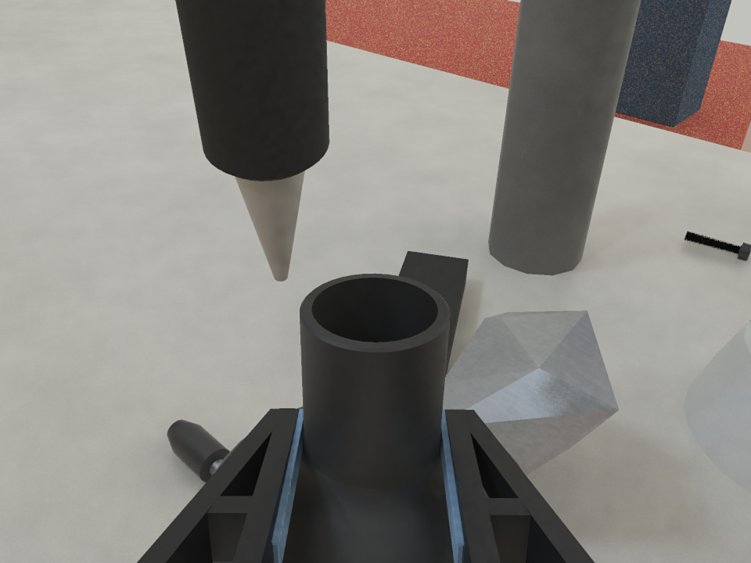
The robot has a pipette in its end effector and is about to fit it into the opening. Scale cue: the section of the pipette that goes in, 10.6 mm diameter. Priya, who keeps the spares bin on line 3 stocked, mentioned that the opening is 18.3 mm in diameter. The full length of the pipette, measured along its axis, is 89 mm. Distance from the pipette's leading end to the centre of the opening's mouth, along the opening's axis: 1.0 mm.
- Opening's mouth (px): [374, 307]
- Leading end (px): [280, 276]
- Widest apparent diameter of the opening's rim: 126 px
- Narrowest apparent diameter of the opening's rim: 64 px
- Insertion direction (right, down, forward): [-0.02, 0.88, 0.48]
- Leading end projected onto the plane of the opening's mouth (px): [281, 282]

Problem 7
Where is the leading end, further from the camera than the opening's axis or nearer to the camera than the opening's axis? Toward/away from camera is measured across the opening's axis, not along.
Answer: Further

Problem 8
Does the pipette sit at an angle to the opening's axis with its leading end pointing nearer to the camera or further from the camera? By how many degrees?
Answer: Further, 17 degrees

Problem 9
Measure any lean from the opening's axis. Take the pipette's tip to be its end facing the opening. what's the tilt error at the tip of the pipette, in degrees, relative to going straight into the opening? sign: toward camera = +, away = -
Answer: -17°
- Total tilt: 17 degrees
